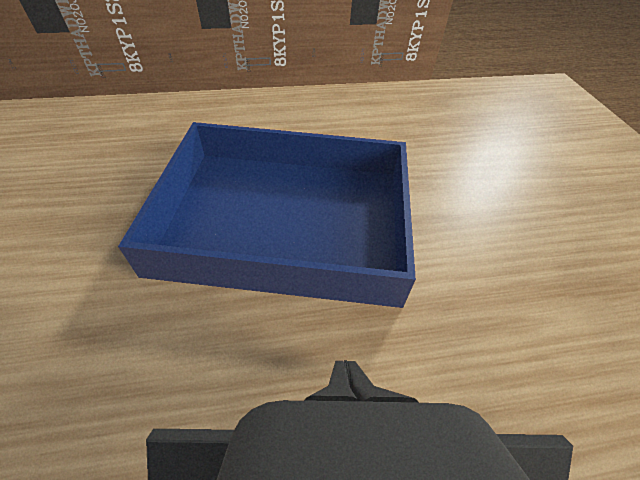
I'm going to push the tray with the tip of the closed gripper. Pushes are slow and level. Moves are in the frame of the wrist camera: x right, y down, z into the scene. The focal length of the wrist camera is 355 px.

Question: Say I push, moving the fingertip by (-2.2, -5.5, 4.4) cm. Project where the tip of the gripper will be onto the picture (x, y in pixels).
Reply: (303, 252)

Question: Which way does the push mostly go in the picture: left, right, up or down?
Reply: up

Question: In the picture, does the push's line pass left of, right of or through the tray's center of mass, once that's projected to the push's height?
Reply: Through it

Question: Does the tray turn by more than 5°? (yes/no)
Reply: no

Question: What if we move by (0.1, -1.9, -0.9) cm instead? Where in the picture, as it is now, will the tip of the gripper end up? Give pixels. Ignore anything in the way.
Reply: (349, 337)
